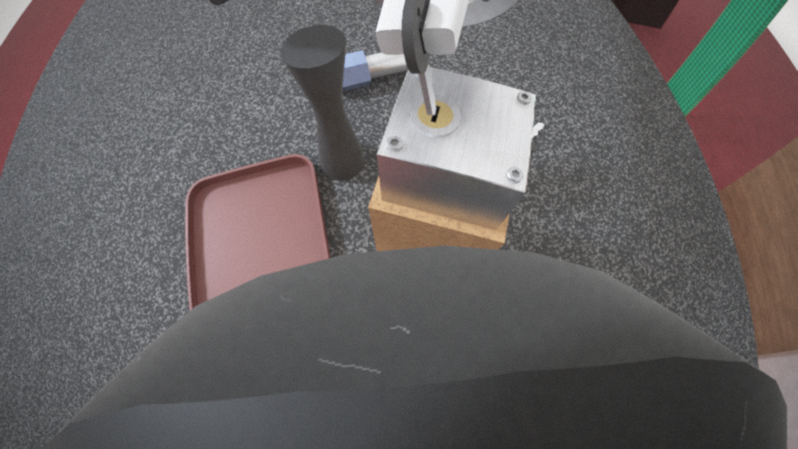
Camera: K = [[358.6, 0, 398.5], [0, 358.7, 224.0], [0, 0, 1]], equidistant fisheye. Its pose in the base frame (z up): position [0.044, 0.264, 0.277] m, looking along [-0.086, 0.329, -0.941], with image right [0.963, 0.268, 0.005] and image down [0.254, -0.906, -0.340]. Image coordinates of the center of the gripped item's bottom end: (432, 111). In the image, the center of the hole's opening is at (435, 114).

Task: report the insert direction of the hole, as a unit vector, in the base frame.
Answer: [0.00, 0.00, -1.00]

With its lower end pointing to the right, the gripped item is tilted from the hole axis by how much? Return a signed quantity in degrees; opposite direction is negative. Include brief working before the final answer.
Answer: Lower end at (432, 111)
30 mm back along its center line: (420, 46)
If it were straight, that would be at (441, 48)
The difference has a component of 21.4 px to the left
At about 3.49 px/mm, that's 21.4 / 3.49 = 6.1 mm
Its back end leans asin(6.1 / 30) = 12° that way, so its lower end points to the right
=> 12

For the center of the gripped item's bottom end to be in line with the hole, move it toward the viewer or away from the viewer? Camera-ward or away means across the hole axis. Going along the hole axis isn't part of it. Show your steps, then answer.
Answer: Lower end at (432, 111), hole at (435, 114)
Gap along the axis ≈ 15.9 mm
Pushed straight in, it lands at (429, 136)
Its miss has a component of 22.8 px toward the viewer
Scale that way ≈ 2.0 px/mm
Offset = 22.8 / 2.0 = 11.4 mm
=> Away

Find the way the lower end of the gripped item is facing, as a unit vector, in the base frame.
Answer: [0.20, 0.00, -0.98]

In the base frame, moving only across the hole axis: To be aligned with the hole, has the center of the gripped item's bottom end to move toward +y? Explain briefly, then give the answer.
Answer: Move to the right ≈ 1.2 mm, along [0.99, 0.11, 0.00]
Move away from the viewer ≈ 11.4 mm, along [-0.11, 0.99, 0.00]
y: 1.2 × 0.11 + 11.4 × 0.99 = 11.4 mm
=> Yes
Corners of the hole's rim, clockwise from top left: (435, 105), (440, 106), (435, 122), (430, 121)
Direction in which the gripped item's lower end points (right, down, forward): [0.19, 0.38, 0.90]
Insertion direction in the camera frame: [-0.01, 0.34, 0.94]
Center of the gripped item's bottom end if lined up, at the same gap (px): (439, 88)
